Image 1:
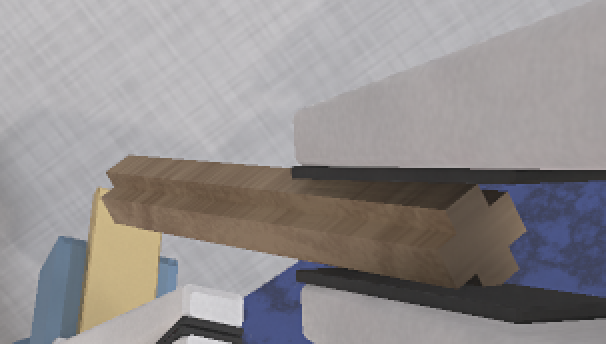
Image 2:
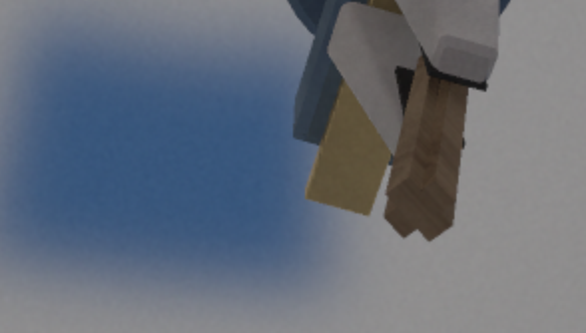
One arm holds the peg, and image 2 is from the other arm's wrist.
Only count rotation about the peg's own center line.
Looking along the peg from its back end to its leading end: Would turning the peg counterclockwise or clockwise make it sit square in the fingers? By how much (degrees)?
31° clockwise
